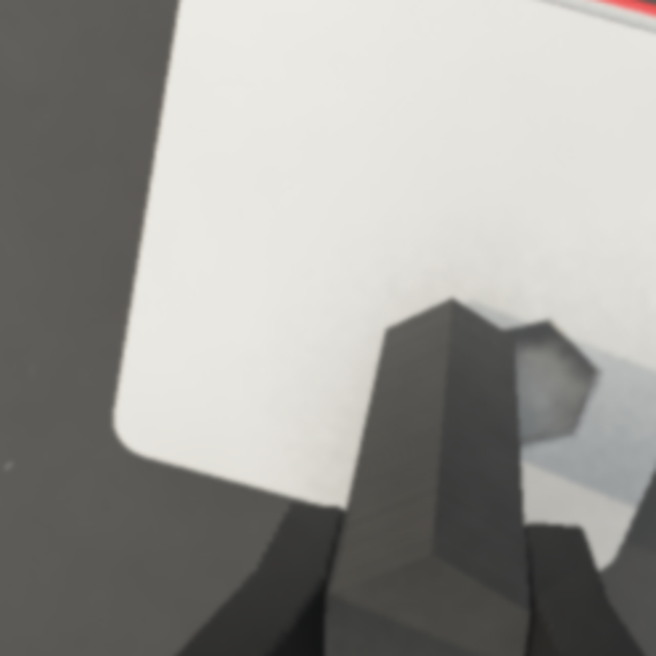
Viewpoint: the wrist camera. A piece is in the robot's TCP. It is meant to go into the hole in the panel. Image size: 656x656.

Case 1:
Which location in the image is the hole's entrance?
(525, 388)

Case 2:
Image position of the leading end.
(446, 367)

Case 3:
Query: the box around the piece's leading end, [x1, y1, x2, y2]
[382, 301, 513, 429]

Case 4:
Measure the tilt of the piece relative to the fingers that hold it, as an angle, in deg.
0

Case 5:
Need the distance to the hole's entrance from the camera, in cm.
23.8 cm

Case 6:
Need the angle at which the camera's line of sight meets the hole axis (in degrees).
24

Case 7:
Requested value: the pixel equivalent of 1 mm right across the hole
4.9

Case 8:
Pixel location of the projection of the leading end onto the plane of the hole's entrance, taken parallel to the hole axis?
(447, 362)

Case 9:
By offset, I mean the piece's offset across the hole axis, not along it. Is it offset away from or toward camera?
Toward

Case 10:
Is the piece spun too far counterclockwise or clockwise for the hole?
Counterclockwise

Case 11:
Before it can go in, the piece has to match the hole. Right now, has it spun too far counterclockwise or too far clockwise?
counterclockwise
